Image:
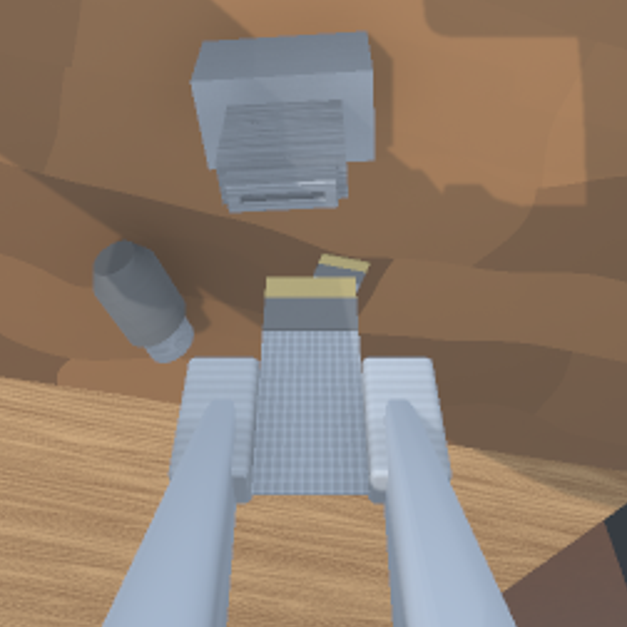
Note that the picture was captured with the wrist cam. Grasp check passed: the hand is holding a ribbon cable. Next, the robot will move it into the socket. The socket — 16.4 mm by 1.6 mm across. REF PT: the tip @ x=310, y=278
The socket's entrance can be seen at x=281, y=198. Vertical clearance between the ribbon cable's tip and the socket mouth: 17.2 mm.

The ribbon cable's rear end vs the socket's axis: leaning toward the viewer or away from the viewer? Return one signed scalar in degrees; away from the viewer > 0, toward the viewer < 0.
4

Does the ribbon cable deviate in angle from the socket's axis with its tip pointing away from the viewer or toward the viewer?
Toward

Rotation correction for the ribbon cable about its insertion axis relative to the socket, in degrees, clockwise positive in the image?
-4

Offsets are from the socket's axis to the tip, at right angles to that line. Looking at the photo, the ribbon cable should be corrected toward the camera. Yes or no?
Yes

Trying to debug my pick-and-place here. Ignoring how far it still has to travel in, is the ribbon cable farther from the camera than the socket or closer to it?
Farther
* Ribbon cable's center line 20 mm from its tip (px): x=310, y=392
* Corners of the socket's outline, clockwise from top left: x=239, y=197, x=323, y=192, x=324, y=198, x=240, y=203
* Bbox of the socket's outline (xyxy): [239, 192, 324, 203]
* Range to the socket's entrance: 12.3 cm
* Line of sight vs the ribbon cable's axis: 54 degrees
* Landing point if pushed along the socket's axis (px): x=311, y=209
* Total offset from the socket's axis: 6 mm
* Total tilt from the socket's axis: 4 degrees
